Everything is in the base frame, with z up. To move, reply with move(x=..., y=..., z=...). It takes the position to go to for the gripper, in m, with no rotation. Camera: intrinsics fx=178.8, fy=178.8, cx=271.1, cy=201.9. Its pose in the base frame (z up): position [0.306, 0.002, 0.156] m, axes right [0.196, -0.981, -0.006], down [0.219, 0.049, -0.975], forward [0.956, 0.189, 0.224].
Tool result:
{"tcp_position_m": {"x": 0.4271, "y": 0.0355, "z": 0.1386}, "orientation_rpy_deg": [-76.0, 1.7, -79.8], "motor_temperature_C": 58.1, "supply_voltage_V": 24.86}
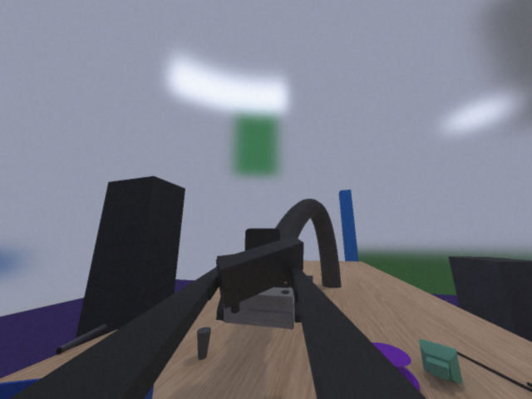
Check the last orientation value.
[-76.0, 1.7, -79.8]
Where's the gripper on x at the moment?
0.4271 m
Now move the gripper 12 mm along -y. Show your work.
Now at {"x": 0.4271, "y": 0.0355, "z": 0.1386}
Move by {"x": 0.0000, "y": -0.0120, "z": 0.0000}
x: 0.4271 + 0.0000 = 0.4271
y: 0.0355 - 0.0120 = 0.0235
z: 0.1386 + 0.0000 = 0.1386
Answer: move(x=0.4271, y=0.0235, z=0.1386)
